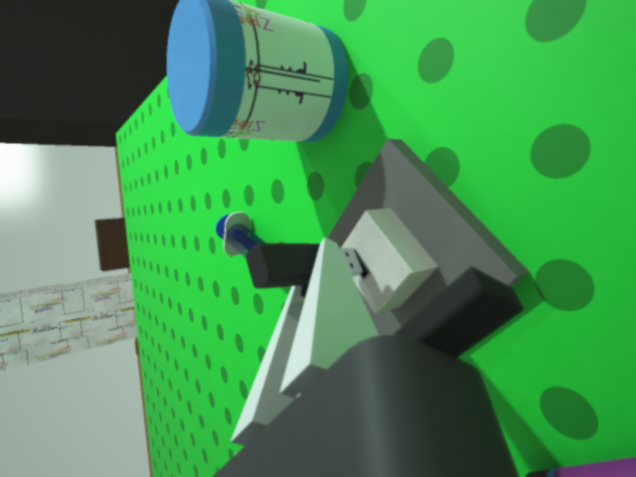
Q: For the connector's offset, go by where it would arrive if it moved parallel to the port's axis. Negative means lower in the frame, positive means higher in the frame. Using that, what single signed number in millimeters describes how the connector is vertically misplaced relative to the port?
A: +1.5 mm
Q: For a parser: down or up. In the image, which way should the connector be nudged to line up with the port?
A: down
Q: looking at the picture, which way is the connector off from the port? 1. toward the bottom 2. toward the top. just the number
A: 2
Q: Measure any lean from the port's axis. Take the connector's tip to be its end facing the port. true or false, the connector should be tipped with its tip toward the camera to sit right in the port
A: true
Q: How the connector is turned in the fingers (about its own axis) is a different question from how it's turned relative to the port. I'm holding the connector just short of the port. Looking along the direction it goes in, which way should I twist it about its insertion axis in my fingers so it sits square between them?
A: Counterclockwise
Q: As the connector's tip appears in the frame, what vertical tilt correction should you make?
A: Tip tilted up
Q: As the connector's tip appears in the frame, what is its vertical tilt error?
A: Tip tilted down
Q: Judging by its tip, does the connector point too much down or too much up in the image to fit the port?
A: down
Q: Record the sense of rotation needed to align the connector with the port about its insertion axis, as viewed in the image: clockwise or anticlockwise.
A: anticlockwise
